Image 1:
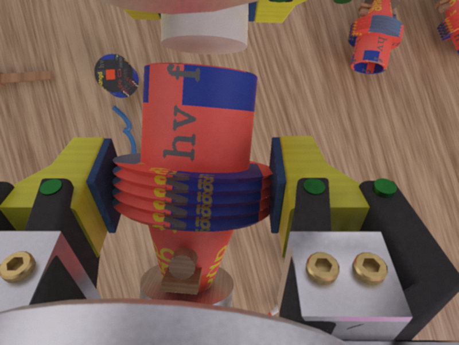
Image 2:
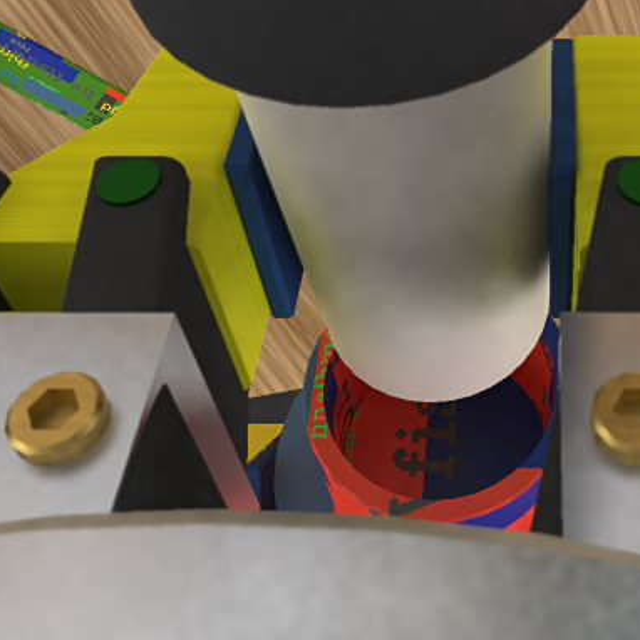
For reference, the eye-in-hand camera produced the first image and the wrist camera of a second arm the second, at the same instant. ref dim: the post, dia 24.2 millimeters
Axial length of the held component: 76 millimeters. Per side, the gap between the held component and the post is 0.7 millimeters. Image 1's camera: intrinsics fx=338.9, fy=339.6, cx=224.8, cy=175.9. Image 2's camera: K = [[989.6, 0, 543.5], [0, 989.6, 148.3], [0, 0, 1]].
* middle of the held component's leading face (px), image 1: [201, 72]
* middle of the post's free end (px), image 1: [204, 45]
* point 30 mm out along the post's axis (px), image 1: [202, 151]
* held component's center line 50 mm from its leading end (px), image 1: [190, 248]
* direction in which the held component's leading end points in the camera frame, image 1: [0.08, -0.98, -0.18]
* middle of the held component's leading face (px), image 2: [440, 383]
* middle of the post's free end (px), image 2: [437, 295]
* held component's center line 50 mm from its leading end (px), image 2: [451, 513]
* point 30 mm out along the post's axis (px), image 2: [457, 404]
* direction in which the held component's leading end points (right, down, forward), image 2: [0.05, -0.59, -0.81]
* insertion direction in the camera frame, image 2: [0.00, -0.60, -0.80]
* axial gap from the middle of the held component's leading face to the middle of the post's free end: 8 mm
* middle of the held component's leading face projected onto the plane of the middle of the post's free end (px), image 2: [433, 351]
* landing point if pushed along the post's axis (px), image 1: [202, 40]
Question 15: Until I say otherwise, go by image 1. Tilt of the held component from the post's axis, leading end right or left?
right
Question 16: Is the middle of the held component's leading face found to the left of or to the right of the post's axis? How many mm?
left, 1 mm
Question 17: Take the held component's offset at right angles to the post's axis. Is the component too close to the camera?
Yes.
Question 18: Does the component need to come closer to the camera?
No.
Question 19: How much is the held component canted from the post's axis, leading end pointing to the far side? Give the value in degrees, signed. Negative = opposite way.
-1
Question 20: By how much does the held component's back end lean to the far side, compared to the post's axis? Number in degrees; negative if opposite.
+1
